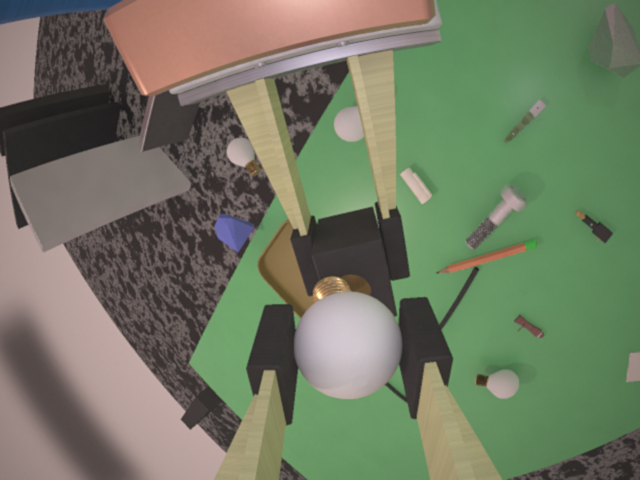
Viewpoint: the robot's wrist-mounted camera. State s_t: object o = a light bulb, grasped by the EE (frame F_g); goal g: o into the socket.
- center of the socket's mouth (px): (350, 292)
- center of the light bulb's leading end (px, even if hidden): (330, 292)
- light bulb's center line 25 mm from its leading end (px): (340, 323)
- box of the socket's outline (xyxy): [331, 274, 370, 308]
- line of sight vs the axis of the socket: 31°
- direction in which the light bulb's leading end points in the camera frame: [-0.14, -0.36, 0.92]
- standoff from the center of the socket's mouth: 2.6 mm
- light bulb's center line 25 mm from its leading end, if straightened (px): (328, 324)
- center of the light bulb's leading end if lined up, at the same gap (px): (351, 295)
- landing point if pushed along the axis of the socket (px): (331, 289)
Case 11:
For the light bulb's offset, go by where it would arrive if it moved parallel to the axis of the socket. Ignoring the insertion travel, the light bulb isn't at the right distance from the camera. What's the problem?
It's too close to the camera.
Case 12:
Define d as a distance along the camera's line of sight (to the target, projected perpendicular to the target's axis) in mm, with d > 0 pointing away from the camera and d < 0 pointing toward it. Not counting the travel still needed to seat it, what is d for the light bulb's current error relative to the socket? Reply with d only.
-1.4
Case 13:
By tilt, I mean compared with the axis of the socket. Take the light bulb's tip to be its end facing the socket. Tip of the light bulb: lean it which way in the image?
Right
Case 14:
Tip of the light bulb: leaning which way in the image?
Left
